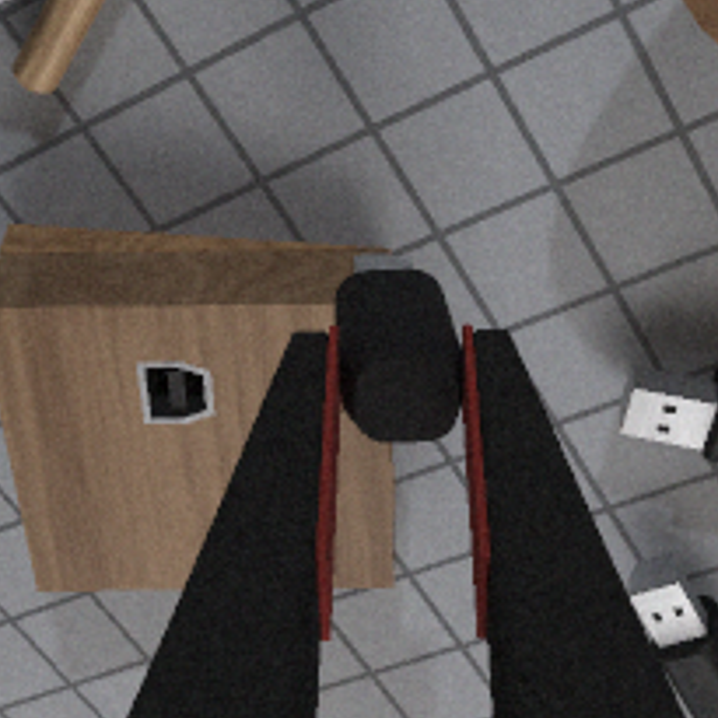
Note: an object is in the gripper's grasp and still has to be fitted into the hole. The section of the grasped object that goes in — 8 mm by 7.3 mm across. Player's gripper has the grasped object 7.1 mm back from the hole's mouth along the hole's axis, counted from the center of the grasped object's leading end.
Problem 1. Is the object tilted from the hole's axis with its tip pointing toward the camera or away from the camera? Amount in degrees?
away, 16°

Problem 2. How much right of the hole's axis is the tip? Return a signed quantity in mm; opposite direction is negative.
25

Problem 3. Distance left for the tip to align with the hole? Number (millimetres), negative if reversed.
25

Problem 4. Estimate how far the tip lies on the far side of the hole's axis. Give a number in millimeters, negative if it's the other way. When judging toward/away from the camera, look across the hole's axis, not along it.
-26

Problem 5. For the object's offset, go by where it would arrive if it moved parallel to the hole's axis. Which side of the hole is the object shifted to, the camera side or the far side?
The camera side, 26 mm.
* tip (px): (383, 284)
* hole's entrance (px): (176, 393)
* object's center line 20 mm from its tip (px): (393, 335)
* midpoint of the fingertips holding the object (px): (400, 364)
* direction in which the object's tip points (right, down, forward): [-0.07, -0.34, 0.94]
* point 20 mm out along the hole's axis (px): (158, 487)
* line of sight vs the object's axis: 17°
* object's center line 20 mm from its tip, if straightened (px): (383, 379)
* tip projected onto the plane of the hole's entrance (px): (383, 254)
